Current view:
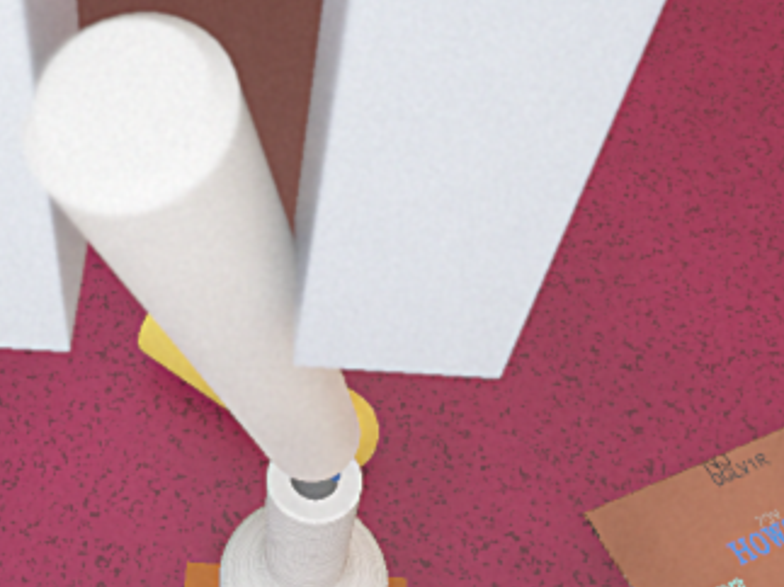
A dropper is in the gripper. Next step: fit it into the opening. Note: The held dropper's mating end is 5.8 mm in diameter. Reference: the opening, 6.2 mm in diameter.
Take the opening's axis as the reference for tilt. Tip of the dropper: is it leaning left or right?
Right.
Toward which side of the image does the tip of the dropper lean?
Right
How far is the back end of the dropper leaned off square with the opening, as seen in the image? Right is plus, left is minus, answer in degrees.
-7°
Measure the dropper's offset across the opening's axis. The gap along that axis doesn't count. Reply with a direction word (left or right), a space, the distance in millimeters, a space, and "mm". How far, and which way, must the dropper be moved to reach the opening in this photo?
left 2.7 mm
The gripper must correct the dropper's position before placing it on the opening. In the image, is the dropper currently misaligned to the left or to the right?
To the right
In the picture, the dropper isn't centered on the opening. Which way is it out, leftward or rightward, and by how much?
Rightward, 2.7 mm
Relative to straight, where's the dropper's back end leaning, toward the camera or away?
It's leaning toward the camera.
